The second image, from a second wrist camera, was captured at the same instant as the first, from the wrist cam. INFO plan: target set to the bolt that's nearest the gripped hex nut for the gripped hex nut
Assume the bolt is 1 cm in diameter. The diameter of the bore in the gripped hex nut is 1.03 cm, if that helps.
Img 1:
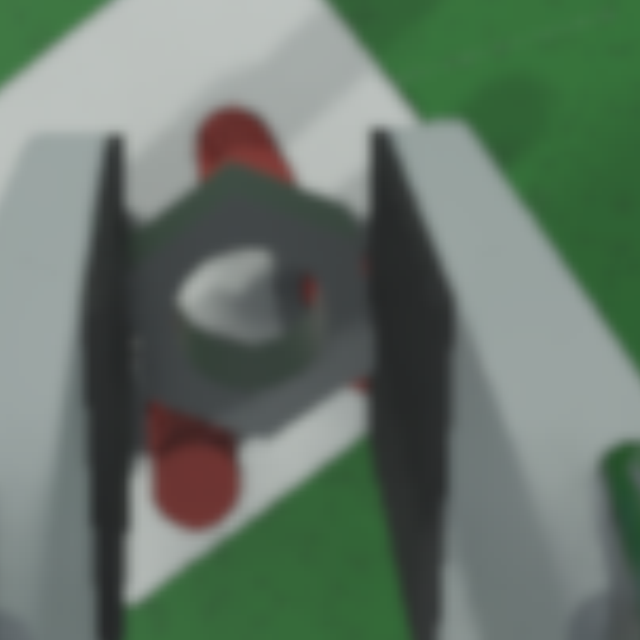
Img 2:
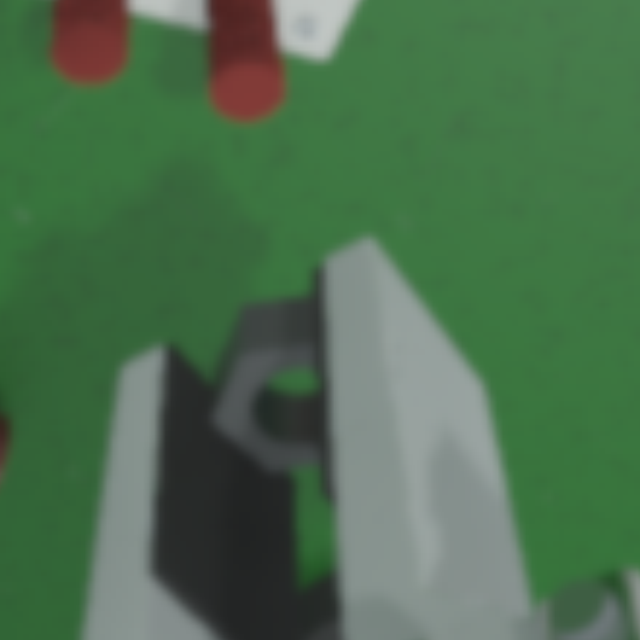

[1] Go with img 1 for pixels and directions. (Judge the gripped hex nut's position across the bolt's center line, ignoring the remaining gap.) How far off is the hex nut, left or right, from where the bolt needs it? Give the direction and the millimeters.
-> 2.7 mm left
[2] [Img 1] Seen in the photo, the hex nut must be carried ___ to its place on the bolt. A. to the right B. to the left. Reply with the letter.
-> A
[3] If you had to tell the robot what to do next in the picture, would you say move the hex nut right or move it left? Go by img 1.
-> I'd say move it right.
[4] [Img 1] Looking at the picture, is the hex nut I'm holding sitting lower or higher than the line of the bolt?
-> higher
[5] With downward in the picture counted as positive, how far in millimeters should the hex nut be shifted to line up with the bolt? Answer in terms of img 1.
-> +1.1 mm
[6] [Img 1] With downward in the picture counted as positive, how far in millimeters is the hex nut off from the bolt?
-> -1.1 mm
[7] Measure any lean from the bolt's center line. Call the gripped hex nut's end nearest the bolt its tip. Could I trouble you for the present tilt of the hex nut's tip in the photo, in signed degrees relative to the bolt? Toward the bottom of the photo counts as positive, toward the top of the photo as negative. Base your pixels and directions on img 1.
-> -9°
